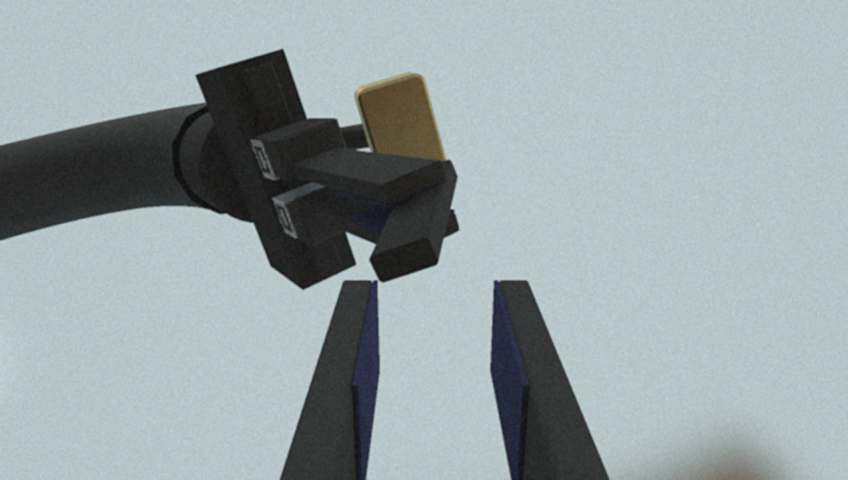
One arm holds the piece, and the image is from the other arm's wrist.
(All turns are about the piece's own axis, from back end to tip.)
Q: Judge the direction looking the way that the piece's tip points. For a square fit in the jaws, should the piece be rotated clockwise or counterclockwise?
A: Counterclockwise

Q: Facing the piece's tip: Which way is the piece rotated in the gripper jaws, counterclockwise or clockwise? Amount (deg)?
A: Counterclockwise, 7 degrees
